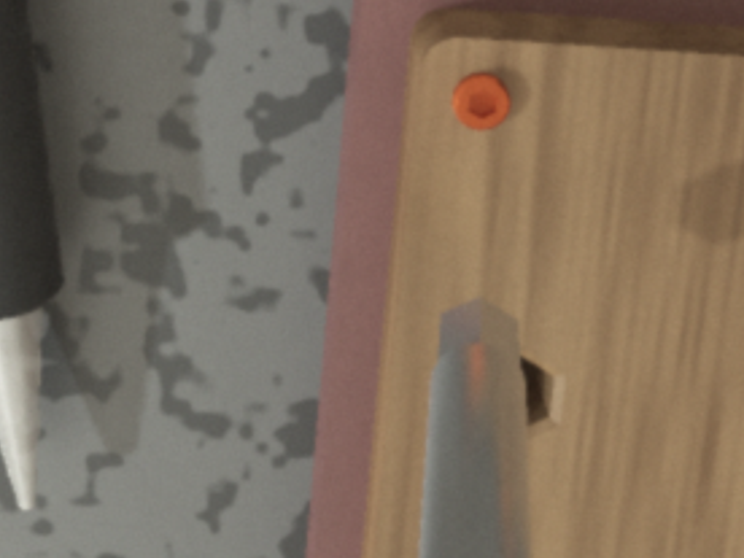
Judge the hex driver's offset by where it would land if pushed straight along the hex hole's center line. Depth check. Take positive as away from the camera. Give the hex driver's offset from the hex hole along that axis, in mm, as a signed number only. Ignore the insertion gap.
-14.0
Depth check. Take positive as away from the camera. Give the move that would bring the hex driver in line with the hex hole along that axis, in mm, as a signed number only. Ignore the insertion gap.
+14.0
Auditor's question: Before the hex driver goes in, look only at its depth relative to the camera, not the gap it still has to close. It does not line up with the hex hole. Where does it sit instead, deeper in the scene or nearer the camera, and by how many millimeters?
Nearer the camera, 14.0 mm
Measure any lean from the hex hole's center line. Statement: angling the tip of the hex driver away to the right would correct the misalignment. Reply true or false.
false
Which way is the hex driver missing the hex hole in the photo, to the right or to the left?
It's missing it to the left.
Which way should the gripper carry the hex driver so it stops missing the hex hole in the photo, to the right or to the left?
It should carry it to the right.
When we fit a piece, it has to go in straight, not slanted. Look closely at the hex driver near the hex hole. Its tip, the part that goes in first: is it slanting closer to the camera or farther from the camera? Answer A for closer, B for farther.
B
